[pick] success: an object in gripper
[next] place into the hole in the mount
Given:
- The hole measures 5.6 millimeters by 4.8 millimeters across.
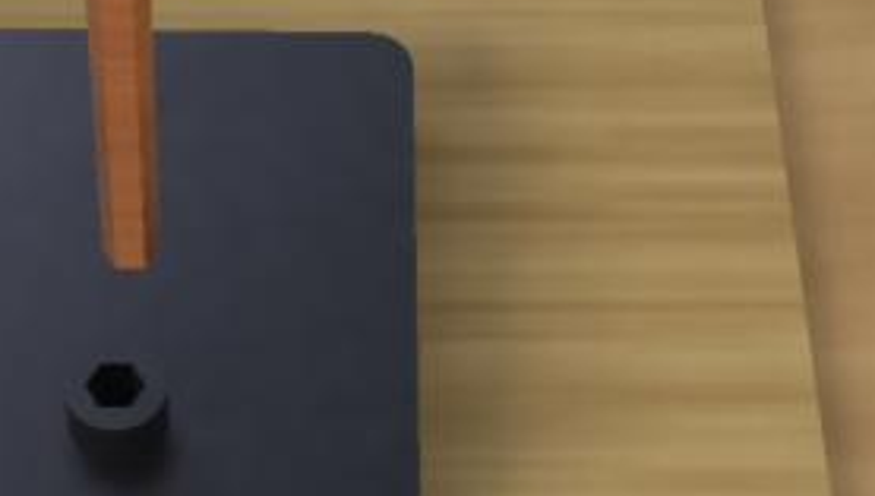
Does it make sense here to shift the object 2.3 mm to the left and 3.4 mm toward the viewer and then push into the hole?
No. Tilt the object's tail end 4° toward the viewer, pivoting on its bottom. Then make that move, and slide it straight in.
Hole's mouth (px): (115, 385)
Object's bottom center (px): (131, 251)
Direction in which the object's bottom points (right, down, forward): [0.02, 0.53, 0.85]
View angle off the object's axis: 40°
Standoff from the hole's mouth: 15.4 mm
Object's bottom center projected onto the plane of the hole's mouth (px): (138, 351)
